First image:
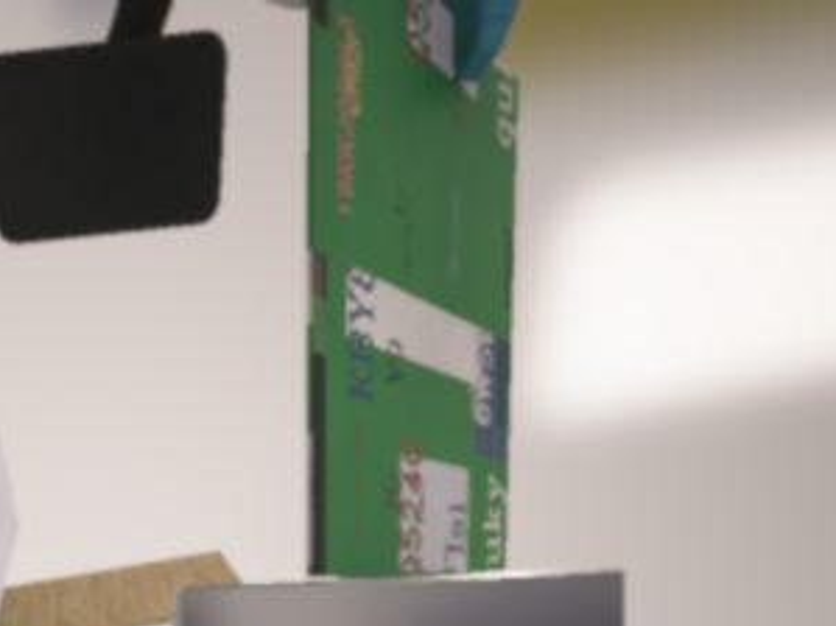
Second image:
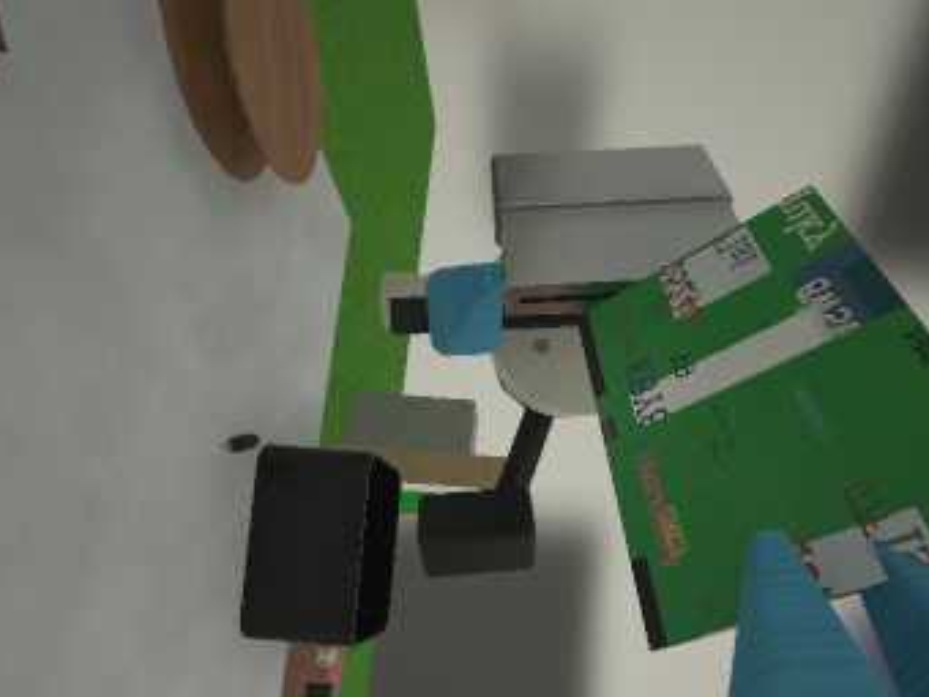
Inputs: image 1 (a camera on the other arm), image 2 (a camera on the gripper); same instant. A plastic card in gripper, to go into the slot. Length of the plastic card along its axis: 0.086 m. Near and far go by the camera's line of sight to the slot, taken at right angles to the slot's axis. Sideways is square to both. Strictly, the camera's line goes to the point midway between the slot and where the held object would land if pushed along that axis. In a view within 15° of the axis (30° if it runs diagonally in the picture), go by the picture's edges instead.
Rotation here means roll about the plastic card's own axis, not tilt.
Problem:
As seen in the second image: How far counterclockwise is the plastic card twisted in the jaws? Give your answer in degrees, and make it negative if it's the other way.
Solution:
31
